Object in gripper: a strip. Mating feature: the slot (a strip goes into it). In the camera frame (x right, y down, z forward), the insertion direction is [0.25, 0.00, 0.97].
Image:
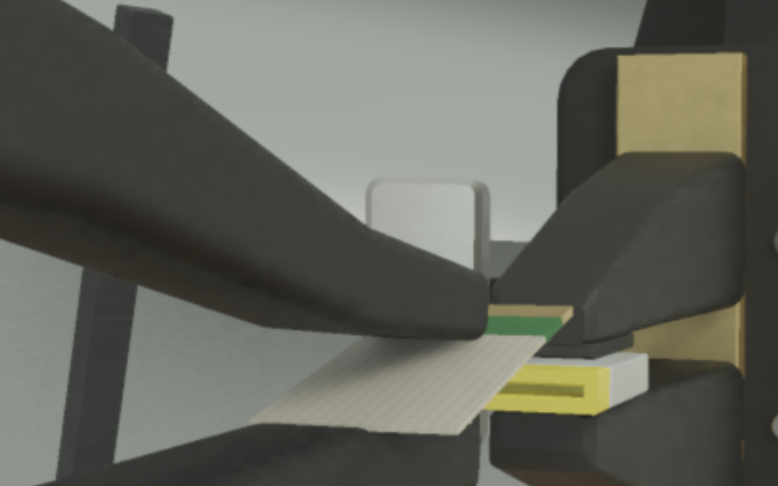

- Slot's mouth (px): [506, 389]
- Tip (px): [488, 308]
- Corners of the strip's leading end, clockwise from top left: [406, 303], [572, 306], [572, 314], [406, 311]
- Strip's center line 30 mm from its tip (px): [377, 405]
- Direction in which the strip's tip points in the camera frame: [0.21, -0.23, 0.95]
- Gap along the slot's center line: 17.6 mm
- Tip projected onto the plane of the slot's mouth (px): [542, 299]
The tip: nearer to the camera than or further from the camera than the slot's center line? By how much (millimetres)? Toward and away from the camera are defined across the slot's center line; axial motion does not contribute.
Nearer, 7.4 mm
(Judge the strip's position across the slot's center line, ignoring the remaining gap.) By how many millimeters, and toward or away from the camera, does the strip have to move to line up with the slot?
7.4 mm away from the camera.
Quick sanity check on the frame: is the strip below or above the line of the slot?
Above
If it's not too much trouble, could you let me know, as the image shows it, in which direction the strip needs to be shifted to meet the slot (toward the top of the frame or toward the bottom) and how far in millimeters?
Toward the bottom of the frame, 9.6 mm
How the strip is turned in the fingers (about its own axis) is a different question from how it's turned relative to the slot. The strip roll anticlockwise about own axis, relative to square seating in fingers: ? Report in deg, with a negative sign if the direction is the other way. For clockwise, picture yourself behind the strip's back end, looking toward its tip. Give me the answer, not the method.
1
